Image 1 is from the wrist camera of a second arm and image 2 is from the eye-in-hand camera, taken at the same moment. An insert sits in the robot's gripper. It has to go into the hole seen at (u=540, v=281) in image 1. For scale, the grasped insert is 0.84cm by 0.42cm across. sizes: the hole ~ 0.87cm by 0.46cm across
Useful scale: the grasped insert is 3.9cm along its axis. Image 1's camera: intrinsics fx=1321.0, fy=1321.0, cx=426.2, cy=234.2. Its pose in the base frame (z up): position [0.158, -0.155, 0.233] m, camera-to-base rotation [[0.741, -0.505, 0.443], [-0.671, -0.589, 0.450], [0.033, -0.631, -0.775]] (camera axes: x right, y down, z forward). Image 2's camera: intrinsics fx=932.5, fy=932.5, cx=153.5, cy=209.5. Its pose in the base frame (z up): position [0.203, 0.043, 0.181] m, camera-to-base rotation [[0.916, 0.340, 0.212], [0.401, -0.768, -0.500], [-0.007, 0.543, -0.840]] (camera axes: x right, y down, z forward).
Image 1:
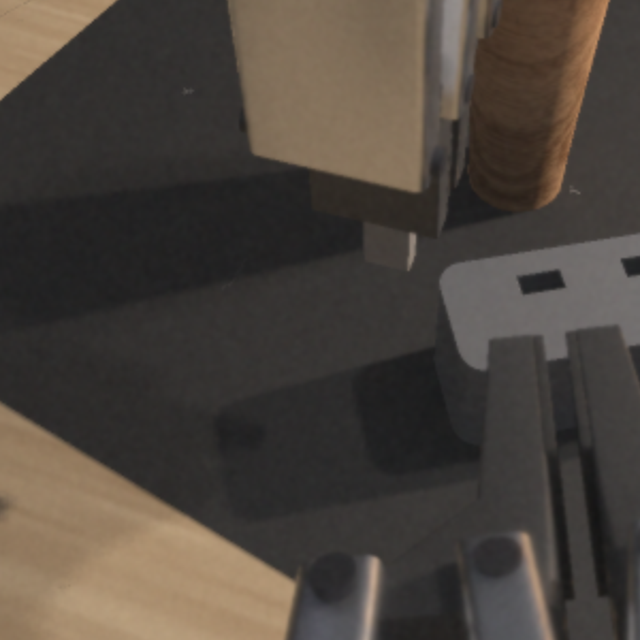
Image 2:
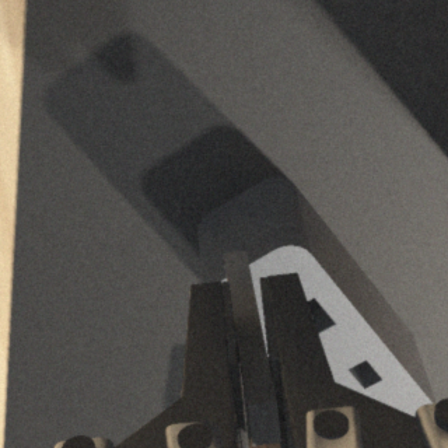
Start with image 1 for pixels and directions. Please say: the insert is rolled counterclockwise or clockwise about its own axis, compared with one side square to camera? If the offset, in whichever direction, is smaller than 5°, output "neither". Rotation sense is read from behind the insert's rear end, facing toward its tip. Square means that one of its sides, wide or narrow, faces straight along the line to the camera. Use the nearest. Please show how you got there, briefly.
Across its tip, its midline runs from [367, 252] to [411, 262]
Square to the camera, that would run from [366, 257] to [412, 257]
So it's rolled about 16° clockwise
Answer: clockwise
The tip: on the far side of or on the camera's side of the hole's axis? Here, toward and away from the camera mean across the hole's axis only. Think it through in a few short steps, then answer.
Image 1: tip at [389, 257], hole at [540, 281]
Image 2: tip at [237, 270], hole at [315, 316]
Let g be the gap along the axis, d the offset away from image 1's camera, and s the offset to the right in image 1
s ≈ -28.7 mm
In image 1 it looks -0.2 mm out along the axis: 0.61 g + 0.79 d + 0.07 s = -0.2
In image 2 it looks -12.2 mm across the axis (right is positive): 1.0 d + 0.07 s = -12.2
Solving: g = 16.2 mm, d = -10.2 mm
Answer: camera's side
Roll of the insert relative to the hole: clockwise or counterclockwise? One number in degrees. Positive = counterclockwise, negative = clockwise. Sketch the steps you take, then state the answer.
Across its tip, its midline runs from [367, 252] to [411, 262]
Matched to the hole, that would run from [367, 261] to [412, 254]
So it's rolled about 29° clockwise
Answer: -29
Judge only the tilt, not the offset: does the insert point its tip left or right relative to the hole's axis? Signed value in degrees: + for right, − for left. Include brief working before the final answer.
Tip at [389, 257]
10 mm back along its center line: [390, 220]
If it were straight, that would be at [390, 222]
The difference has a component of 0.7 px left
At about 5.67 px/mm, that's 0.7 / 5.67 = 0.1 mm
Its rear end leans asin(0.1 / 10) = 1° that way, so its tip points right
Answer: 1
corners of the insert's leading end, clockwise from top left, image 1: [371, 244], [415, 254], [408, 271], [364, 261]
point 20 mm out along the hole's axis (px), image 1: [551, 216]
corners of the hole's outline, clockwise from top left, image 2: [295, 308], [314, 298], [335, 324], [317, 333]
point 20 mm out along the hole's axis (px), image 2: [330, 382]
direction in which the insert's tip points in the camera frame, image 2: [-0.03, -0.52, 0.85]
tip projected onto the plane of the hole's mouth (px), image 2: [231, 221]
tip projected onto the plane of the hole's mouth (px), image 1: [388, 309]
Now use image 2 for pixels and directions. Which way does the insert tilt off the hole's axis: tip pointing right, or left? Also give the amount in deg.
left, 2°
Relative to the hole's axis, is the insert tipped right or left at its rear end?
right
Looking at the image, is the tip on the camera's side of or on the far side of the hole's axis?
camera's side
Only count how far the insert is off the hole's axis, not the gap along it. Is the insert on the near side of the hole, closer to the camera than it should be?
Yes
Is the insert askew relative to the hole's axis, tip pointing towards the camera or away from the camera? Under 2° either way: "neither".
neither
